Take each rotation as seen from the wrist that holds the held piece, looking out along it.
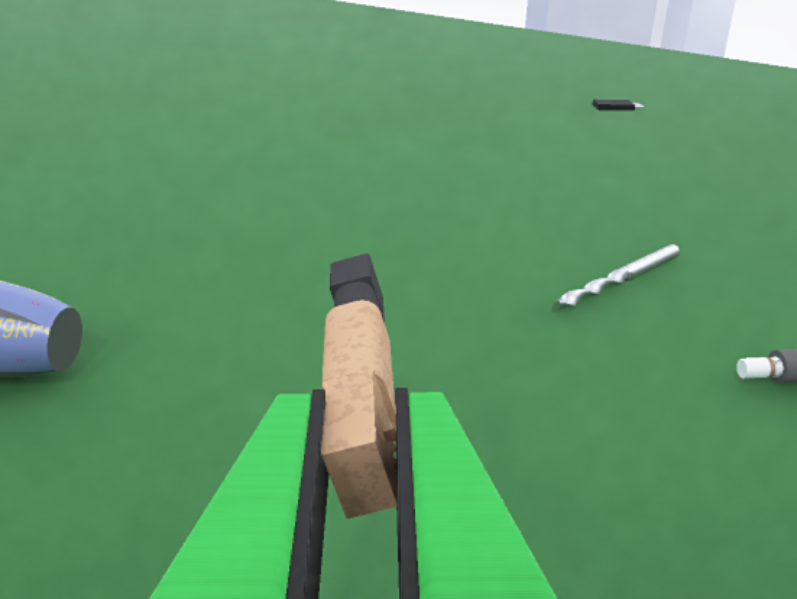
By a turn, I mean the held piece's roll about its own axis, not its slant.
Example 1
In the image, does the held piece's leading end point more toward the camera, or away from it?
Away
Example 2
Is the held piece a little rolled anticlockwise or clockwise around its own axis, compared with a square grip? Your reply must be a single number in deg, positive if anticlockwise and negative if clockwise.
15.1
